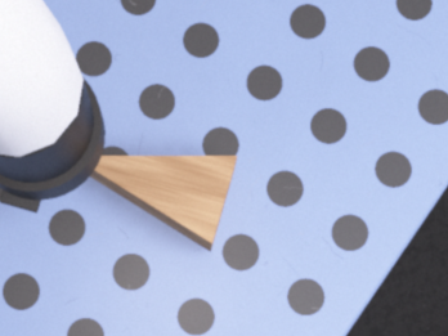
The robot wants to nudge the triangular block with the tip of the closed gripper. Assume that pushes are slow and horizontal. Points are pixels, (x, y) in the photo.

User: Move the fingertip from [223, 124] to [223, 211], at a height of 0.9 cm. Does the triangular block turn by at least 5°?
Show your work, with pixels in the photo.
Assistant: In the photo, it goes mostly down.
The center of mass is at [174, 191].
The push's line passes right of the center of mass.
Pushing down, right of the center of mass, turns it clockwise.
Answer: Yes
